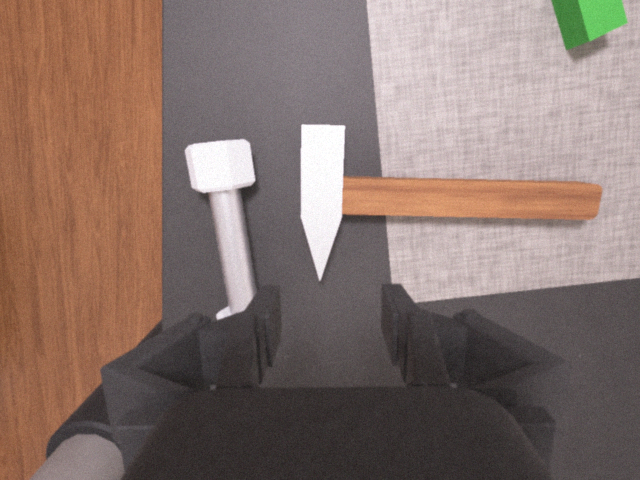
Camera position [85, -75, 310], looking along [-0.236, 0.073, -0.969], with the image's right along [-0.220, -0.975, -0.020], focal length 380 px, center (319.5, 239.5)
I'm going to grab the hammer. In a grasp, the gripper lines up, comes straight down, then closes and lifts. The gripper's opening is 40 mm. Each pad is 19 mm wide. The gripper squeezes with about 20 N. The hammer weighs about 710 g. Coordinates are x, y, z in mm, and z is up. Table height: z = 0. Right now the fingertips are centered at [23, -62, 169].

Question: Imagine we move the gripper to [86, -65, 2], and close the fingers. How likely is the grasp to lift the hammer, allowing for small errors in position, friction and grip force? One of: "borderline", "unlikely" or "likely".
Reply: borderline
